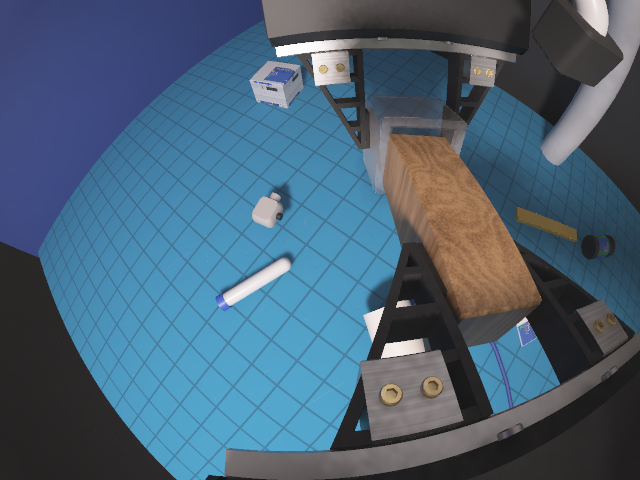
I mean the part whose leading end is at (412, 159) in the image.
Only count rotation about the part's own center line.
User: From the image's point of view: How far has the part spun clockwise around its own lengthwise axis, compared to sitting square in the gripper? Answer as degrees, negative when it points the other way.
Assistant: 0
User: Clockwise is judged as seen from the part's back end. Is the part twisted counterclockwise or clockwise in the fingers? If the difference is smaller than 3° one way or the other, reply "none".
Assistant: none
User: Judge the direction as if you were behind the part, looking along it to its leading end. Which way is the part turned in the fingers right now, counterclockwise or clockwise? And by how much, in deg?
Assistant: 0°
